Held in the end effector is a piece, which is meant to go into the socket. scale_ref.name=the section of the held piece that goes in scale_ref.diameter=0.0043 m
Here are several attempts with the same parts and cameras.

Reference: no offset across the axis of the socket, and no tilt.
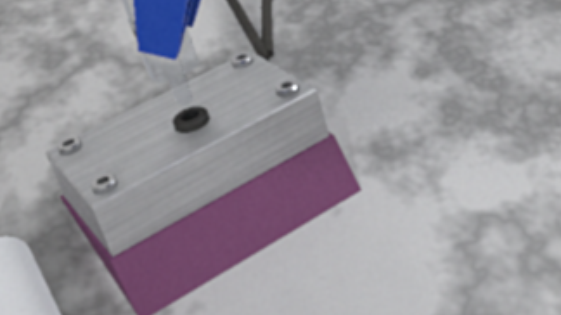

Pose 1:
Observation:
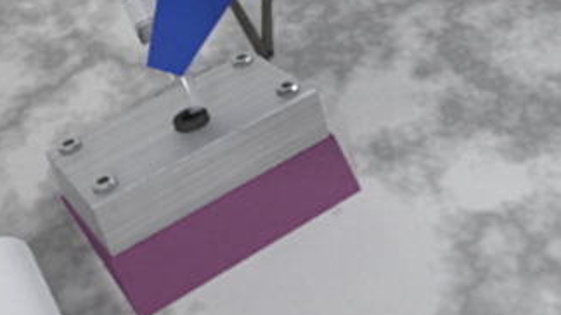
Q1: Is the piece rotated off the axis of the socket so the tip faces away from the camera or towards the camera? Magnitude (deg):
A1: towards, 28.3°

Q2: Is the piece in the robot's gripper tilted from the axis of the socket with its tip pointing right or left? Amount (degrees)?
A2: right, 5.4°

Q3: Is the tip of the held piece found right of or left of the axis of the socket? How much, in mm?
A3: right, 2.6 mm
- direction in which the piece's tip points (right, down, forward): [0.41, 0.91, -0.02]
